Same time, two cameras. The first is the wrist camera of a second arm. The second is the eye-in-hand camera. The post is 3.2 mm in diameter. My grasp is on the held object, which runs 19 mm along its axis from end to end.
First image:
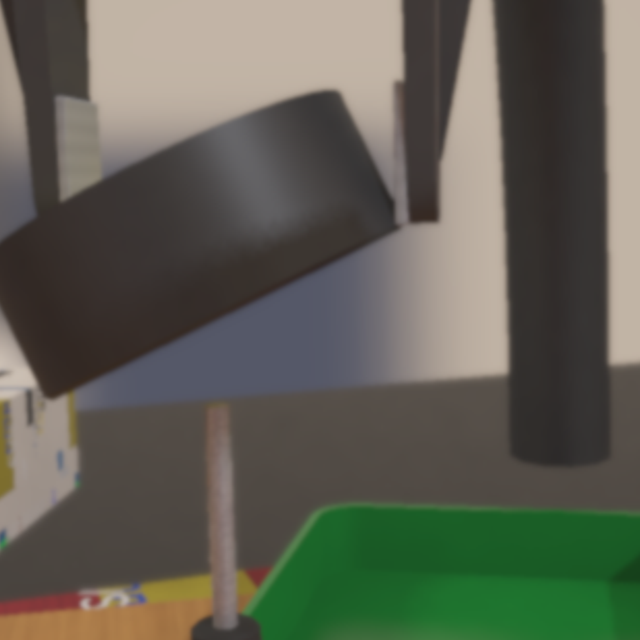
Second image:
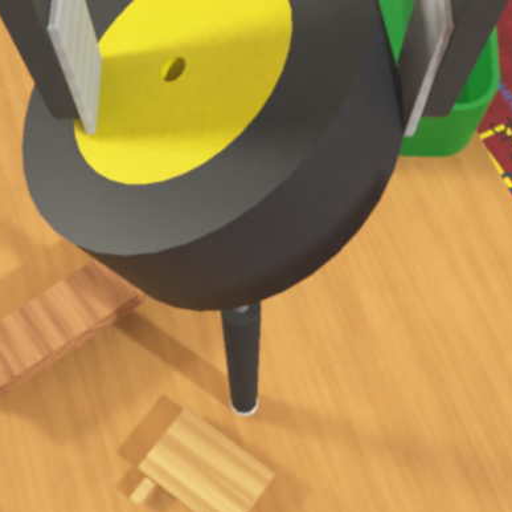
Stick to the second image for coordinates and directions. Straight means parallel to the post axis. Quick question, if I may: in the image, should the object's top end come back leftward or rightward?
It should come back 24.8° rightward.
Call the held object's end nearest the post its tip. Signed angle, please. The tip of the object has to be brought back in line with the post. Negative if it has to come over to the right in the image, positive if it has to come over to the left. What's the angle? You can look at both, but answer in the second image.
24.8°
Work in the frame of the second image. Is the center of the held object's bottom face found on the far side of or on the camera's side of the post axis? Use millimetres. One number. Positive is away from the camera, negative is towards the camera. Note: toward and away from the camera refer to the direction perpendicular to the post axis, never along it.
+7
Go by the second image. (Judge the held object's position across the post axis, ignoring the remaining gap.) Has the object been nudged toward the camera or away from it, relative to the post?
Away from it
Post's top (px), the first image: (216, 405)
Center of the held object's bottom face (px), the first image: (228, 314)
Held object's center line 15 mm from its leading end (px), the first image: (178, 212)
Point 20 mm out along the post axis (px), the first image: (210, 247)
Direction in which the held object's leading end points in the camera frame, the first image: [0.44, 0.90, 0.02]
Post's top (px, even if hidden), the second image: (238, 236)
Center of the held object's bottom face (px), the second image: (238, 158)
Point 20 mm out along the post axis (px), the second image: (235, 160)
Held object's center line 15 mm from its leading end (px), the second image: (190, 92)
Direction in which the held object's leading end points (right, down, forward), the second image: [0.43, 0.24, 0.87]
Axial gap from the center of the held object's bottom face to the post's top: 11 mm
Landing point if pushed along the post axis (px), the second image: (239, 198)
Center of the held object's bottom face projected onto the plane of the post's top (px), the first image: (231, 394)
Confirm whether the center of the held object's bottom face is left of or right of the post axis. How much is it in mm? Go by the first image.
Right, 2 mm
